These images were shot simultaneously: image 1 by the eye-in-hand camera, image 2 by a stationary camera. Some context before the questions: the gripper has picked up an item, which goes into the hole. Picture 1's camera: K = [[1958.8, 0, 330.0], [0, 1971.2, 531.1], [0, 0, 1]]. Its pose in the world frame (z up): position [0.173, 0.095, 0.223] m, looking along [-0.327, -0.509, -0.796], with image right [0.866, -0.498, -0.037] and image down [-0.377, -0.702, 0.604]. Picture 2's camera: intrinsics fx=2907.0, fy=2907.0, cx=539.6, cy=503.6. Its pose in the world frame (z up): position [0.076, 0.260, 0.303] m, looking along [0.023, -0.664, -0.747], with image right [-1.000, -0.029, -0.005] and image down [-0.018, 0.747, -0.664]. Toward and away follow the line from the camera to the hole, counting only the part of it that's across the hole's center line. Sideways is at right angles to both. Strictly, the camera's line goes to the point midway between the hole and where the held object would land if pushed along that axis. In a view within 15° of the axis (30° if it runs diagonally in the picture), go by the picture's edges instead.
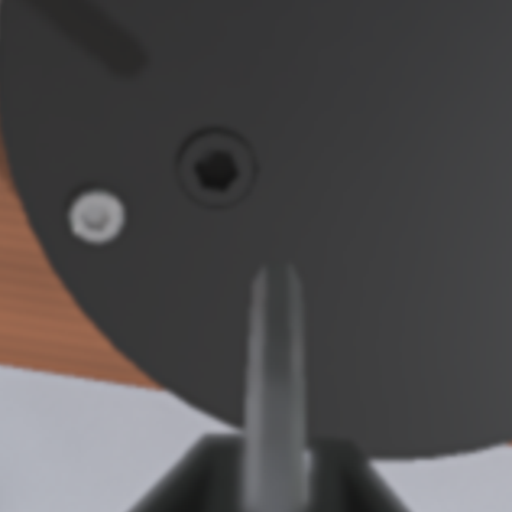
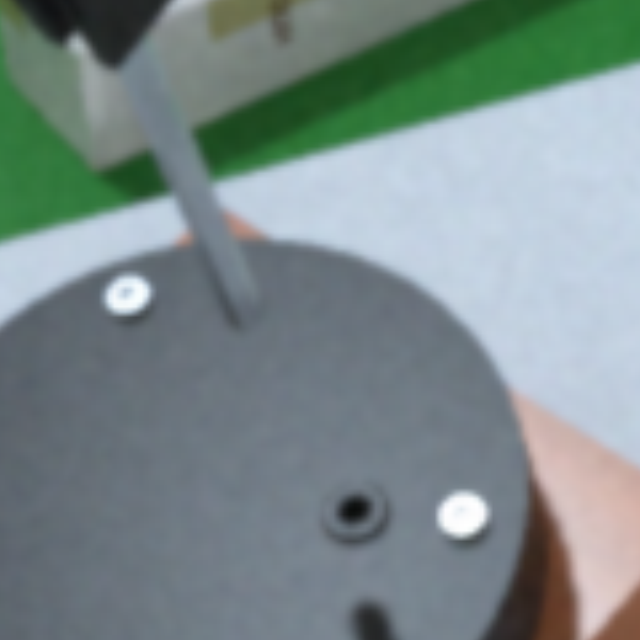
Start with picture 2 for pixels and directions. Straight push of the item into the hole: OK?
No. Twist the item 7° clockwise, as seen from its rear end. Move the item 3.3 mm right and 6.9 mm closer to the camera. Then slide it straight in.

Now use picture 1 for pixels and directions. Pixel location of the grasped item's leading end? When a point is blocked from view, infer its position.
(277, 283)

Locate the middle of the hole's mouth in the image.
(216, 170)

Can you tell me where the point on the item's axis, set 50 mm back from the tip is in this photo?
(273, 504)

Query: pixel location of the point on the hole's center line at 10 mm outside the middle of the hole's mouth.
(211, 194)

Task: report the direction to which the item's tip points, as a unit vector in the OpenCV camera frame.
[-0.02, -0.42, 0.91]

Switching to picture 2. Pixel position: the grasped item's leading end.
(247, 318)

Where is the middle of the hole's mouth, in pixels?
(354, 510)

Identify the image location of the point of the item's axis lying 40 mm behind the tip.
(152, 95)

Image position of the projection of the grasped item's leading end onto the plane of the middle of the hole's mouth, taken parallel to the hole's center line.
(312, 477)

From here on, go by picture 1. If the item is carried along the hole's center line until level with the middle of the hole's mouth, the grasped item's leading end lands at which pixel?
(285, 186)

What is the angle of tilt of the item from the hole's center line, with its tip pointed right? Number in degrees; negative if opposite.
-1
